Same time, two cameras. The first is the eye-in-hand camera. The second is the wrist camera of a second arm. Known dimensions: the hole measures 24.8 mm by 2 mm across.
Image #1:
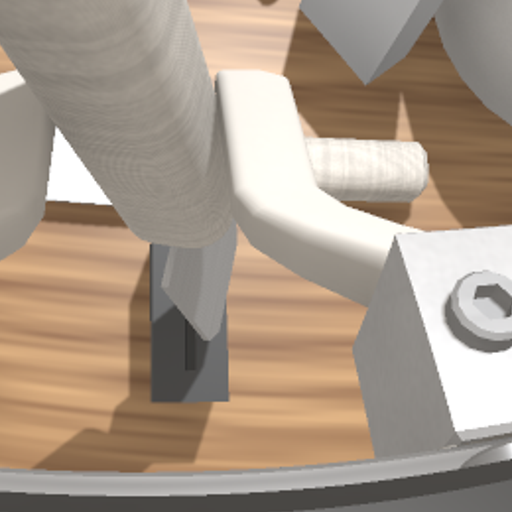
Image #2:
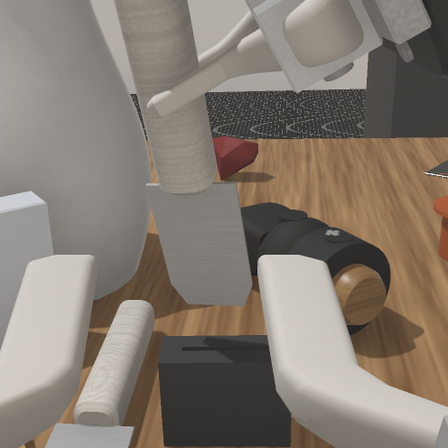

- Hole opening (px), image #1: [189, 308]
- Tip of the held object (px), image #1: [227, 287]
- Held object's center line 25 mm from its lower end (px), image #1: [205, 243]
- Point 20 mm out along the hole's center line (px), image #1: [197, 293]
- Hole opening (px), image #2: [224, 348]
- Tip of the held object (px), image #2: [215, 304]
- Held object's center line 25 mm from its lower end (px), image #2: [201, 236]
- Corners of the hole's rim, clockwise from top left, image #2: [181, 347], [267, 346], [268, 350], [181, 350]
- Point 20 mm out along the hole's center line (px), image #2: [223, 286]
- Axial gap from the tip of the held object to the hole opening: 11.2 mm
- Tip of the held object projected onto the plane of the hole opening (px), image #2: [216, 337]
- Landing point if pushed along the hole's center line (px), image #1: [220, 296]
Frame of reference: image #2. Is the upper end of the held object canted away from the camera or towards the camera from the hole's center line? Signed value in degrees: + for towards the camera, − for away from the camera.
14
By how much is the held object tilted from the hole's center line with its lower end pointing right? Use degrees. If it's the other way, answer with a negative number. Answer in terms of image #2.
8
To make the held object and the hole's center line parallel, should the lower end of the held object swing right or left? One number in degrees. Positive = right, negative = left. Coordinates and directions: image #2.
-8
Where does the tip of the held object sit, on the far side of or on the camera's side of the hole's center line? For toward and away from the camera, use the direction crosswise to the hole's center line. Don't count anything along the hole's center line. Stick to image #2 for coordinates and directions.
Far side
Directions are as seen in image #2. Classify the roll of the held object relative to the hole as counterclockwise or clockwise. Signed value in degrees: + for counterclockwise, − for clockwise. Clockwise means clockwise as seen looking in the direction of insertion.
-13
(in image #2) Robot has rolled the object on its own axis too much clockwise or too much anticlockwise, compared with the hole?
clockwise
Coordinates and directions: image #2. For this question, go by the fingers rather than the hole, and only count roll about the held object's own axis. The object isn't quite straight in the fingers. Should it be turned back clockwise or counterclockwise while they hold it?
It should be turned back counterclockwise, 14 degrees.
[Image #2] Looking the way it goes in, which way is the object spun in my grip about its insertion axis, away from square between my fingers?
Clockwise
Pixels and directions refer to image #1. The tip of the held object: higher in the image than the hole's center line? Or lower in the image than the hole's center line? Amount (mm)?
2.4 mm higher
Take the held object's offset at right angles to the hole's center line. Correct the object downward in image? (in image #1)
Yes
